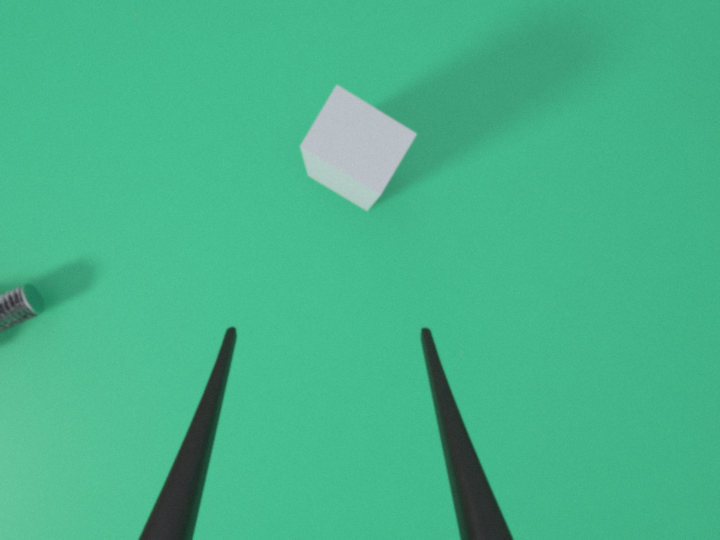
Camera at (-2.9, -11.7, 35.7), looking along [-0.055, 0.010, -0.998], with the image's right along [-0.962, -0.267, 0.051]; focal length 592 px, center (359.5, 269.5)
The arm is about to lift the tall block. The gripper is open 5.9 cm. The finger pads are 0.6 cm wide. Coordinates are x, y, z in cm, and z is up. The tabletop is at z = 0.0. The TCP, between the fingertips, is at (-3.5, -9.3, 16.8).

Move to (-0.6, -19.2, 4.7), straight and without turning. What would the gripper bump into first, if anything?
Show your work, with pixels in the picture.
Path of the gripper's tip: (329, 332) to (326, 104)
Height above the table: 16.8 cm to 4.7 cm
After 9.6 cm, a finger hits the tall block at (394, 170).
Answer: The tall block

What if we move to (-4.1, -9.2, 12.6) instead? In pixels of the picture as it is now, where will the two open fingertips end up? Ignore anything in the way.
(266, 325) and (417, 326)

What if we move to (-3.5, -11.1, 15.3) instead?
(256, 277) and (428, 278)

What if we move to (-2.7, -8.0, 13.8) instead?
(219, 350) and (379, 350)

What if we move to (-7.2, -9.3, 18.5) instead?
(349, 373) and (548, 373)

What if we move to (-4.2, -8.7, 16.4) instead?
(254, 357) and (434, 357)

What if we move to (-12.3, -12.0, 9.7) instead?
(470, 305) and (599, 306)

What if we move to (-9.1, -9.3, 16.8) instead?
(404, 377) and (583, 377)
